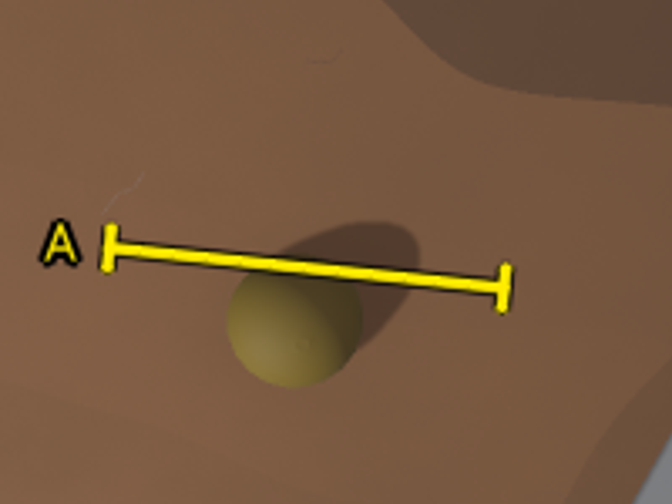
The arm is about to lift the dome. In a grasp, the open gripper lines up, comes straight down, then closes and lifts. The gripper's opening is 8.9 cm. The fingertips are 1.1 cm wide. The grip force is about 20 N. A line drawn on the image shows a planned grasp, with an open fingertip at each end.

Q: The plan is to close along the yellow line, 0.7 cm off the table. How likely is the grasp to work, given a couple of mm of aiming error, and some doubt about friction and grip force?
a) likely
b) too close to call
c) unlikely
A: c
